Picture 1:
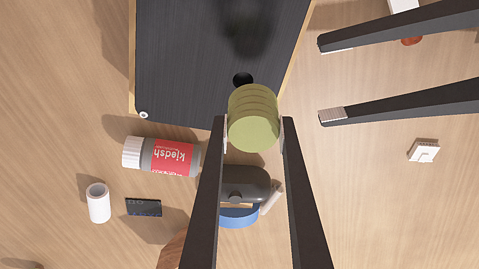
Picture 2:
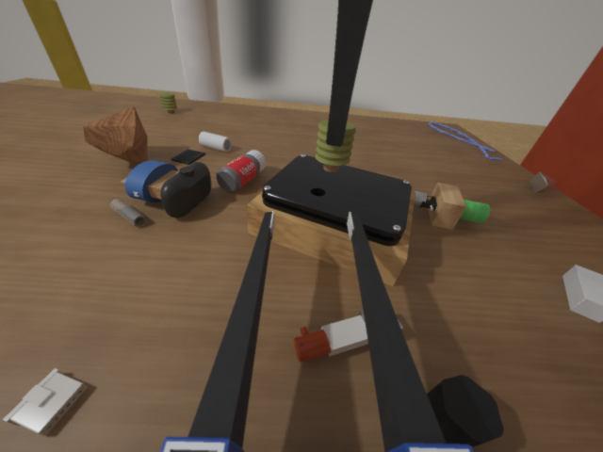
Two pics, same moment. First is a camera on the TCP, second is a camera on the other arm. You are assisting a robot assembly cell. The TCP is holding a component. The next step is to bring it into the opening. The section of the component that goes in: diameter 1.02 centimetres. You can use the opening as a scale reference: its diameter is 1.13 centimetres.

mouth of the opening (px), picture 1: (243, 80)
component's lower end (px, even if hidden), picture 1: (252, 94)
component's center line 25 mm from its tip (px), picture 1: (253, 129)
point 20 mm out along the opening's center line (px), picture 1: (243, 103)
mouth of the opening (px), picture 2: (318, 192)
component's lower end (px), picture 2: (330, 169)
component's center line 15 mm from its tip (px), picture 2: (334, 146)
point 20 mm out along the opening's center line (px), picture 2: (321, 167)
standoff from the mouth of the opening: 21.9 mm
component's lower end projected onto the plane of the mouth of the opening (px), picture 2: (326, 196)
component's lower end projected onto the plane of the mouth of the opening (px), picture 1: (251, 70)
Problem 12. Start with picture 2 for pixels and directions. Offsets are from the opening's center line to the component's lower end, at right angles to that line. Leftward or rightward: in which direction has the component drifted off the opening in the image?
Rightward
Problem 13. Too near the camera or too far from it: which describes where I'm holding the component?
Too near the camera.
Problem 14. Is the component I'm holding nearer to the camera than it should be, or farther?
It's nearer than it should be.
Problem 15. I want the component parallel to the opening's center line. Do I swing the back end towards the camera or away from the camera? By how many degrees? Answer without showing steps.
towards, 1°
